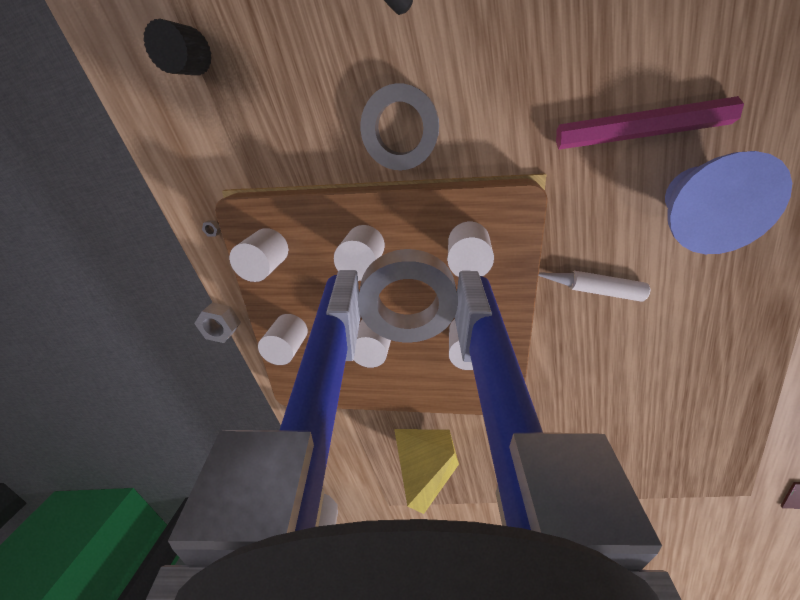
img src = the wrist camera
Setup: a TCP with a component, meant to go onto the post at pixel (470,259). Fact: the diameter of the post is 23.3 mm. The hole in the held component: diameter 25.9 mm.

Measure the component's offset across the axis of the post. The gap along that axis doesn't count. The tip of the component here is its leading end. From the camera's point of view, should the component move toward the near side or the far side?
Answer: Toward the near side.

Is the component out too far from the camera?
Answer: Yes

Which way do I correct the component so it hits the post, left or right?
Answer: right

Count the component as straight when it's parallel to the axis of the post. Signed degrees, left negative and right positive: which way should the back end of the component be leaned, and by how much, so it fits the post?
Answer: -7°

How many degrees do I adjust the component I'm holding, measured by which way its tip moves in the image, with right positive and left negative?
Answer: 7°

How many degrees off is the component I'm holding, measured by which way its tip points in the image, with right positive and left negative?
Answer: -7°

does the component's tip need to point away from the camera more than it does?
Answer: yes

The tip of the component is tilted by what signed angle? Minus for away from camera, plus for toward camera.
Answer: +6°
